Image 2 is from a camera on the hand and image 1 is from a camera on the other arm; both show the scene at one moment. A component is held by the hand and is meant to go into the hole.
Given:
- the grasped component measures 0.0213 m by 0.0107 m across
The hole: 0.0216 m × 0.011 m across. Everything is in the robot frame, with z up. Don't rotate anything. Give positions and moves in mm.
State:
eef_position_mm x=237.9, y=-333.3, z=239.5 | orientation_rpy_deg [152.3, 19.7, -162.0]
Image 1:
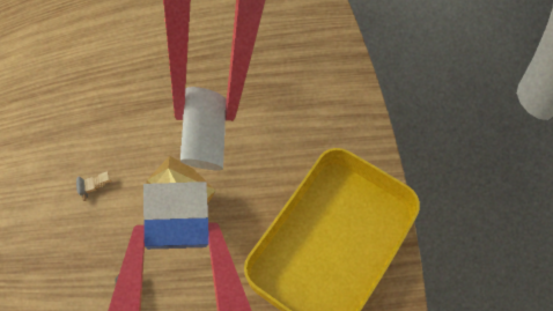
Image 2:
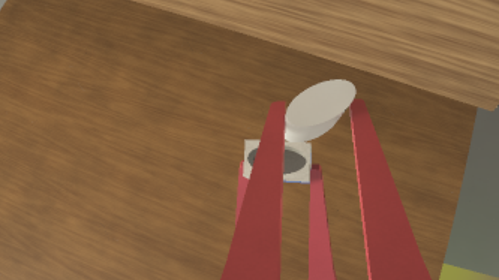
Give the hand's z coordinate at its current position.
239.5 mm

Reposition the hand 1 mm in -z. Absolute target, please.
x=237.9, y=-333.3, z=238.5
